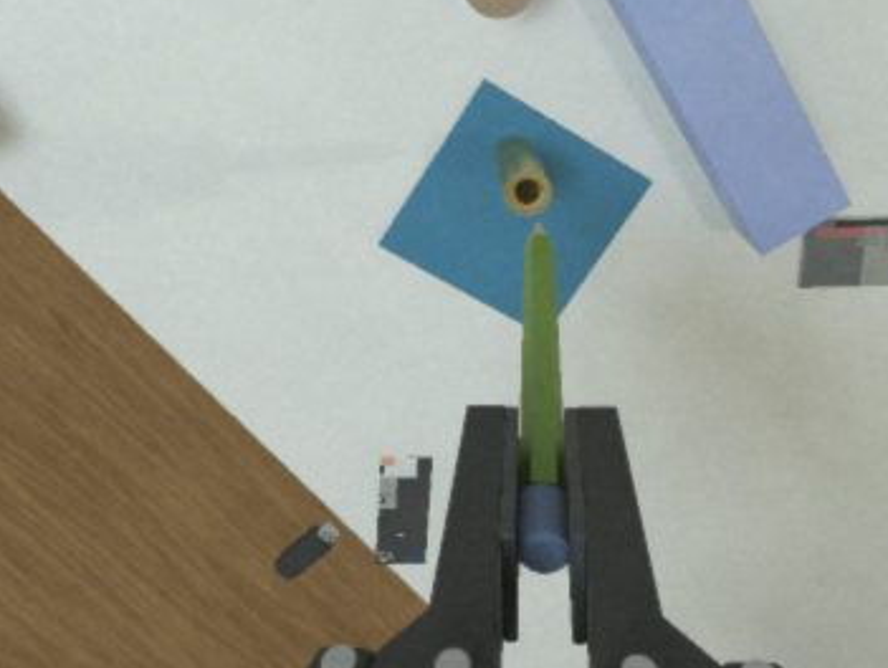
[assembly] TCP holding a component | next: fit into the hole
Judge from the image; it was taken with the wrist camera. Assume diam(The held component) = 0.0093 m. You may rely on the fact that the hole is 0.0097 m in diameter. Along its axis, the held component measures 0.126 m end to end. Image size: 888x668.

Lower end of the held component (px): [538, 223]
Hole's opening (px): [527, 193]
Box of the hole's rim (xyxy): [514, 180, 541, 205]
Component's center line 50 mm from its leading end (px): [540, 309]
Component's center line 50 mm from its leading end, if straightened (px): [564, 297]
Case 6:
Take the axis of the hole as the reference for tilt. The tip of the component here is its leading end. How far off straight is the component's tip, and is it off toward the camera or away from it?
2°, toward the camera
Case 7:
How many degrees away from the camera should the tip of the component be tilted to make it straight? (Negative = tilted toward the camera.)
2°
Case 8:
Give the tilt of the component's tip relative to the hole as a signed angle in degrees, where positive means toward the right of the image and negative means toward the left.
+8°
